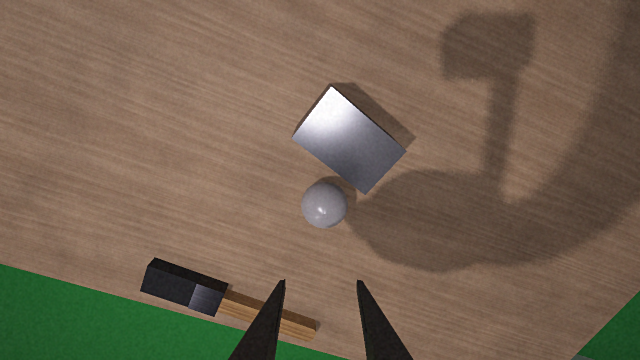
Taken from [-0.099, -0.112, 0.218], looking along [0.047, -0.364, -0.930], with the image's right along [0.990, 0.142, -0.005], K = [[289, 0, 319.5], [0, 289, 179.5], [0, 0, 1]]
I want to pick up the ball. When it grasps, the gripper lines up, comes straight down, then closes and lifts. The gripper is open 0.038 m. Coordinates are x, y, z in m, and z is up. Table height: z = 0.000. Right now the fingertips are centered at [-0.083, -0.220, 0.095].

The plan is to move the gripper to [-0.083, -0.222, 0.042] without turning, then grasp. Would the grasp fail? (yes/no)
yes

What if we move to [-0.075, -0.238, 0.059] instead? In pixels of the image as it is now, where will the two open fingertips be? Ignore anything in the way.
[301, 269] and [357, 270]

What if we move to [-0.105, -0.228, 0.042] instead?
[262, 238] and [315, 238]

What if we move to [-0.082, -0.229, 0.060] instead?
[291, 258] and [349, 258]

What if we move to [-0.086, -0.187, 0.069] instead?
[291, 207] and [357, 207]
